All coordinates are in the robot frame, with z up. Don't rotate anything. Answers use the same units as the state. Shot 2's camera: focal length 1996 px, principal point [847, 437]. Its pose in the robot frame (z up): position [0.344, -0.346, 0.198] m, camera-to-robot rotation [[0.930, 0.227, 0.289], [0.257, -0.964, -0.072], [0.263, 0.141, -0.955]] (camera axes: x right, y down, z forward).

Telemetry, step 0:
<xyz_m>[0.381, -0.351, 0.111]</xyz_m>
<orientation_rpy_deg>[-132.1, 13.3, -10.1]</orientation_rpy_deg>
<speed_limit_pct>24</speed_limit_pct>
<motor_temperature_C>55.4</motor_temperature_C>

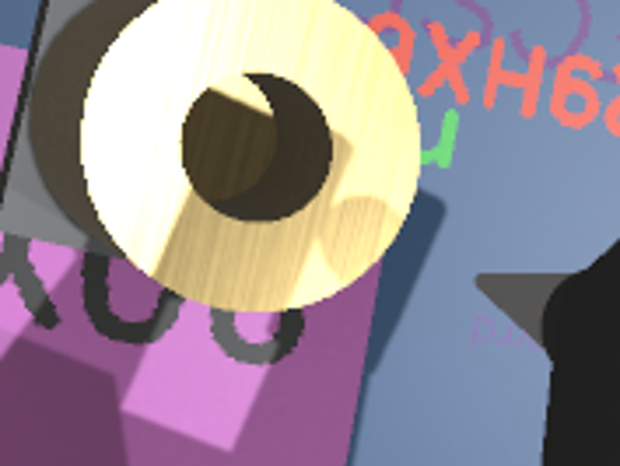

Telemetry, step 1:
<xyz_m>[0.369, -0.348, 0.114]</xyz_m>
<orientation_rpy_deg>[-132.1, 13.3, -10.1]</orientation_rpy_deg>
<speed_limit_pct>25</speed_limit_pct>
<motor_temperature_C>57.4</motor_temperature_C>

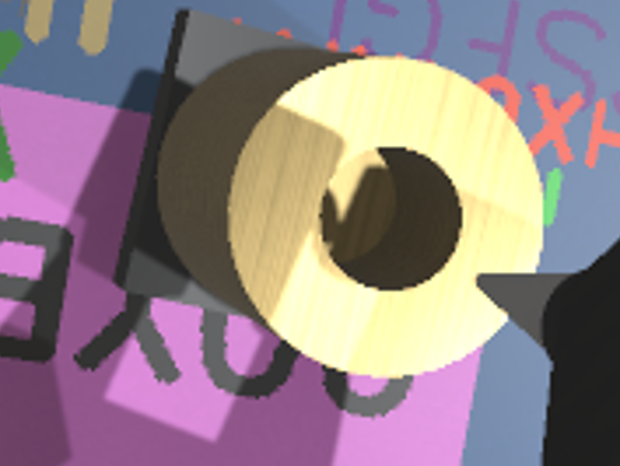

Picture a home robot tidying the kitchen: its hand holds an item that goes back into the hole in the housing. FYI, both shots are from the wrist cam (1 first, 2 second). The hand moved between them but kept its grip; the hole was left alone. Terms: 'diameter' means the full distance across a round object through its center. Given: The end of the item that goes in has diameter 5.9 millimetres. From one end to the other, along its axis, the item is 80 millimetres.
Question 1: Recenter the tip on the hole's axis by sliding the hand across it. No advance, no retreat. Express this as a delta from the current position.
[0.002, 0.002, -0.001]
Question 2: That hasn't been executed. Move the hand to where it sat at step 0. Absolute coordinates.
[0.381, -0.351, 0.111]
